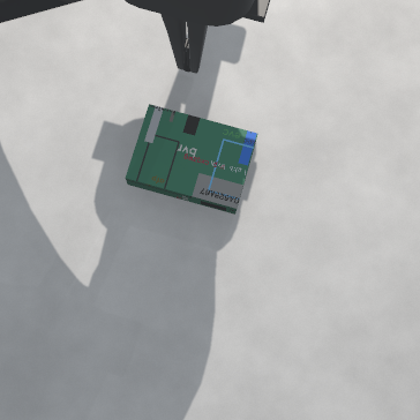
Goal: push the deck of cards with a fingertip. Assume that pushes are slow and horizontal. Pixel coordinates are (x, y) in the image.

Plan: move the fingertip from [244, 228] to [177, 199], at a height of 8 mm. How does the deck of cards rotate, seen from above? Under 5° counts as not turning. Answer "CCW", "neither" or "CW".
neither
